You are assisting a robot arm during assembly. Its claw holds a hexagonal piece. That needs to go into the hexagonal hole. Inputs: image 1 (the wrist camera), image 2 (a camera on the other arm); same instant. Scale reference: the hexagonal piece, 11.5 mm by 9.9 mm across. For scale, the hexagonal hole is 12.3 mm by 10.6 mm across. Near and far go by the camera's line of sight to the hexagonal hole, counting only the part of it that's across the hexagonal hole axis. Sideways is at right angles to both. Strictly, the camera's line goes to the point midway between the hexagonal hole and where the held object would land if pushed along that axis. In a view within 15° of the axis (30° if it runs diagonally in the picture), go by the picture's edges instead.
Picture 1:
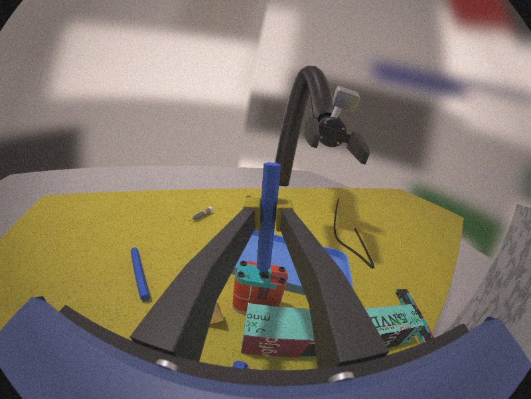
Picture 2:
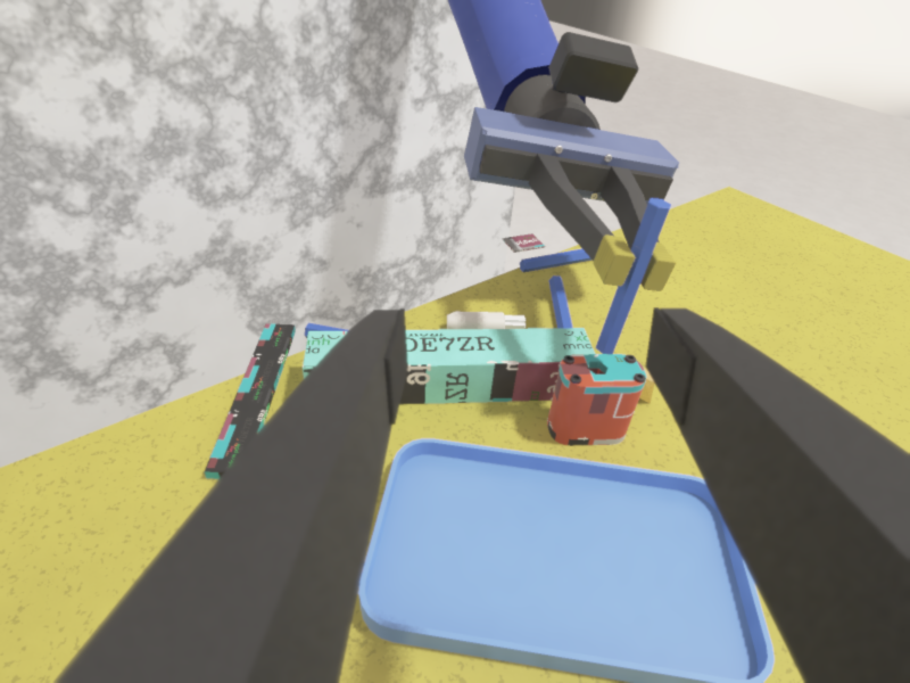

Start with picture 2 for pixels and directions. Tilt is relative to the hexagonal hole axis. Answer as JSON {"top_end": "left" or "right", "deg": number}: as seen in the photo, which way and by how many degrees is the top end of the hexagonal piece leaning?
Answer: {"top_end": "right", "deg": 4}
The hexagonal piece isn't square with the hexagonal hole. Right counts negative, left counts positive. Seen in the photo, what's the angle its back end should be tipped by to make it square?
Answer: 4°
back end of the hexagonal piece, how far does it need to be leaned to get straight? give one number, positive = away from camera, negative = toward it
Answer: -4°
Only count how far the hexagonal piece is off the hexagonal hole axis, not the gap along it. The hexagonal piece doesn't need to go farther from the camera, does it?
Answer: No, it doesn't.
